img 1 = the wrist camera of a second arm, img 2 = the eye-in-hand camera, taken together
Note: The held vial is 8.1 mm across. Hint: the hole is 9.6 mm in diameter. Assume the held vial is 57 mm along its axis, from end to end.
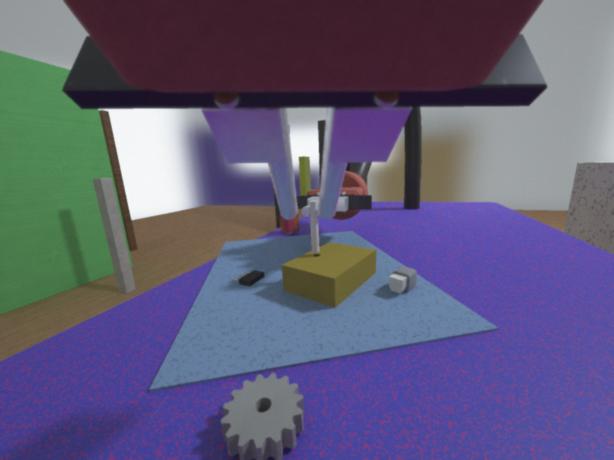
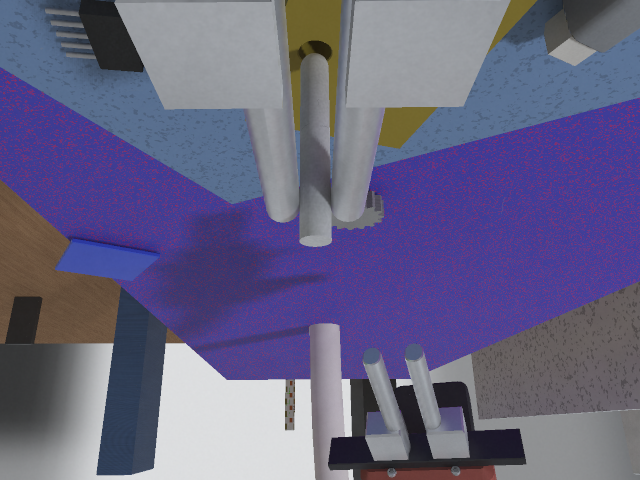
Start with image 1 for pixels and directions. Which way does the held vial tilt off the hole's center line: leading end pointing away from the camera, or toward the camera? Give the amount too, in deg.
0 deg
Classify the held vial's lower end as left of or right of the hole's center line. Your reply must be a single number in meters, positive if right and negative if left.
-0.0002
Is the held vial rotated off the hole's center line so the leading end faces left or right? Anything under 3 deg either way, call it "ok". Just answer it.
ok
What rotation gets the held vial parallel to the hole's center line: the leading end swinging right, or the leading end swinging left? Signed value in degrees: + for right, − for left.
0
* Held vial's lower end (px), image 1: [315, 254]
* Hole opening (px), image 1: [315, 255]
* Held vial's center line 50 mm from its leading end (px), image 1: [313, 208]
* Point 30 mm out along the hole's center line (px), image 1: [314, 228]
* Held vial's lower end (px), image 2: [314, 56]
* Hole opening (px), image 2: [315, 53]
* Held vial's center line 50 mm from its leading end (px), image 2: [315, 214]
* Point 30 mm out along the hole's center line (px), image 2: [316, 142]
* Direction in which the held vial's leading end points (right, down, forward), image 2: [-0.01, -0.93, 0.36]
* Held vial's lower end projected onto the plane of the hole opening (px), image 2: [314, 53]
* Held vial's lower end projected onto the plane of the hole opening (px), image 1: [315, 255]
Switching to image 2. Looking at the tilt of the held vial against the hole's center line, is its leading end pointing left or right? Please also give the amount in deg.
0 deg
